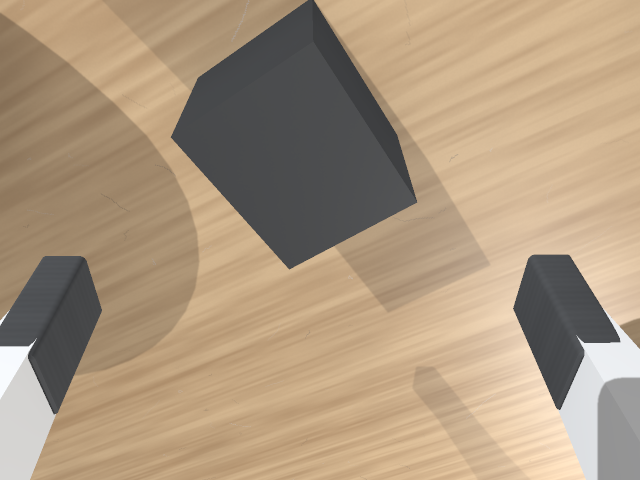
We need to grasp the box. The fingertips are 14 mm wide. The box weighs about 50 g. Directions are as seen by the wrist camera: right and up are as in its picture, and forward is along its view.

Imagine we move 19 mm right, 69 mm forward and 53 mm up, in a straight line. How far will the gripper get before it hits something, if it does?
About 72 mm

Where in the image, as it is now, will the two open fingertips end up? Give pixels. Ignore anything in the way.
(229, 117) and (500, 117)
